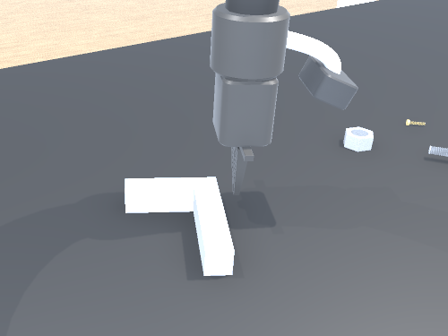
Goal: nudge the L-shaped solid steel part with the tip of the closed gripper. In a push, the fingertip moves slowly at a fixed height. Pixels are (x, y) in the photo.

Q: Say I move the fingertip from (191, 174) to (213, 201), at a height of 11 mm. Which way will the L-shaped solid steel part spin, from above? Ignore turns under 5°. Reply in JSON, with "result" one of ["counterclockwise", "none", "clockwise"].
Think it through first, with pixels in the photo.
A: In the photo, it goes mostly down.
The center of mass is at (191, 212).
The push's line passes right of the center of mass.
Pushing down, right of the center of mass, turns it clockwise.
Answer: {"result": "clockwise"}
